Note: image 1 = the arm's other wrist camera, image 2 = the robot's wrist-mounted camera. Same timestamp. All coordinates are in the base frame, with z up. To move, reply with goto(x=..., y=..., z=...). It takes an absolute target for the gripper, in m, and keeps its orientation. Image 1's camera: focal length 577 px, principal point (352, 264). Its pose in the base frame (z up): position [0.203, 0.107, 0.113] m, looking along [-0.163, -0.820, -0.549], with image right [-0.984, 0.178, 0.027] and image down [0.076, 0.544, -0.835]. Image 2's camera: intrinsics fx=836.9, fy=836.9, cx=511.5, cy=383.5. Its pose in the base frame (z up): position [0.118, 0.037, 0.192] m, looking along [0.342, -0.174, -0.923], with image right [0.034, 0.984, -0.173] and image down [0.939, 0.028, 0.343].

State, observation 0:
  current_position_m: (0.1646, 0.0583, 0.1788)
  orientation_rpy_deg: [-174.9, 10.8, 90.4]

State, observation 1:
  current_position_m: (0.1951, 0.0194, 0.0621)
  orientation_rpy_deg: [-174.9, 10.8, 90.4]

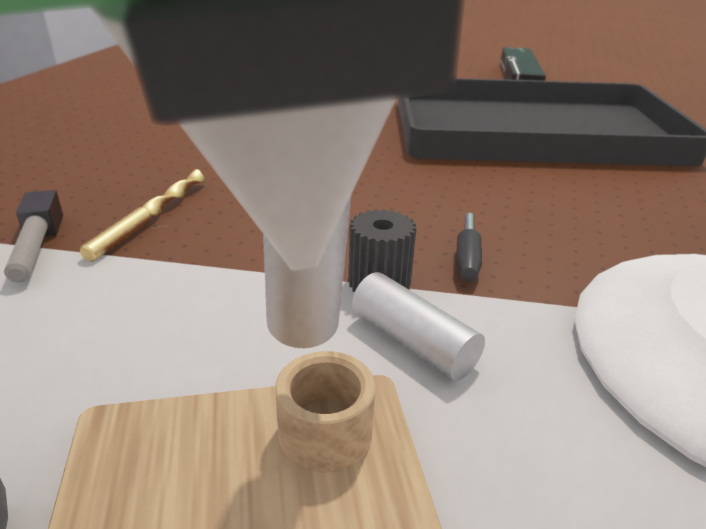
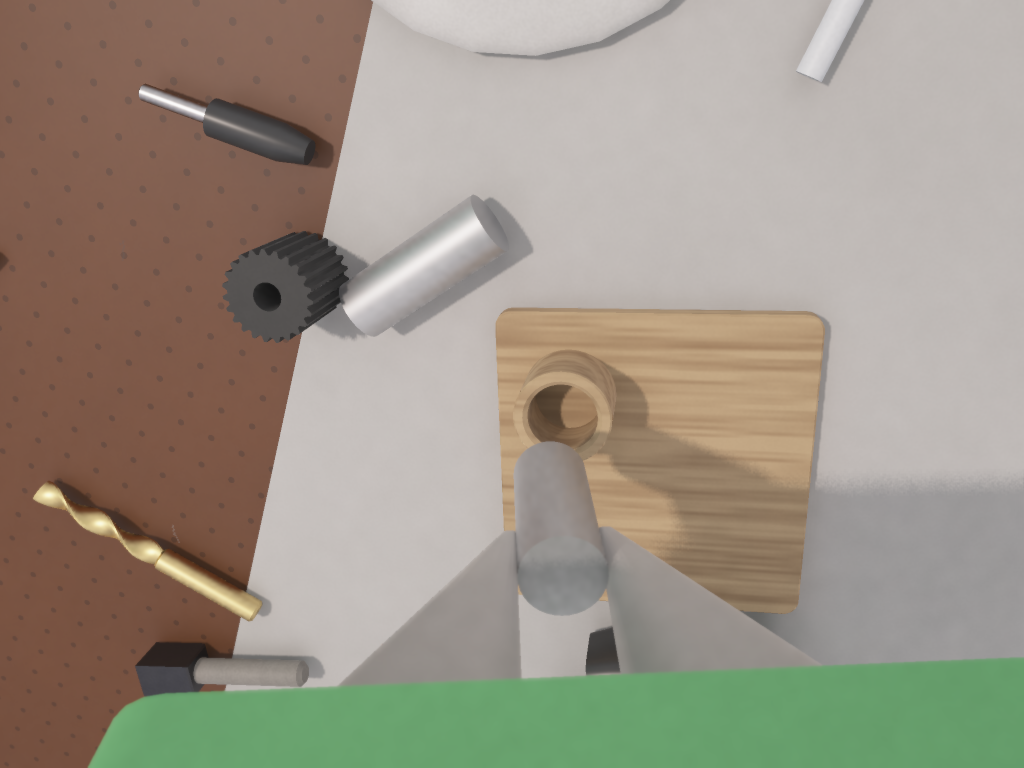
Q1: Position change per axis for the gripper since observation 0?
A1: (0.0305, -0.0389, -0.1167)
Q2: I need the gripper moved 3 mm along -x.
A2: goto(x=0.1921, y=0.0194, z=0.0621)
